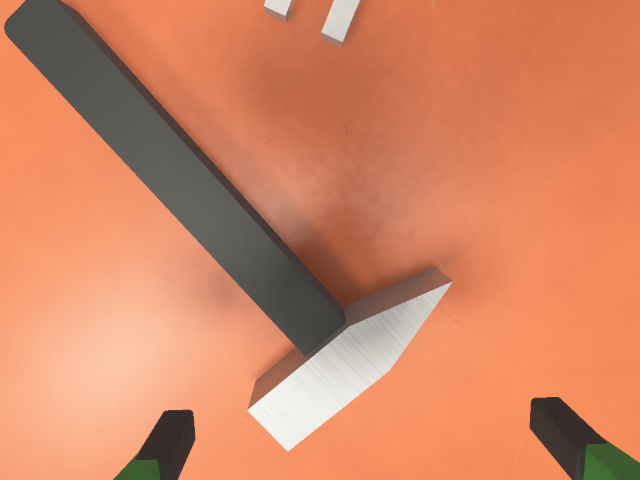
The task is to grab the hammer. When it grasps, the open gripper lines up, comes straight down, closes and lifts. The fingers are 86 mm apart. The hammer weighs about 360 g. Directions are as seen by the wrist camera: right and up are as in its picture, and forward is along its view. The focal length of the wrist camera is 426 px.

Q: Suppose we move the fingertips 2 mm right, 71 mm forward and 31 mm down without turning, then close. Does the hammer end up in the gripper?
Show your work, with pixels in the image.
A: Open fingertips: (248, 424) and (451, 417)
Their height above the table: 13 mm
Way in: clear.
The fingers overlap it by 11 mm from their tips.
They meet a corner or a slope.
That's too steep for friction to hold.
Answer: No
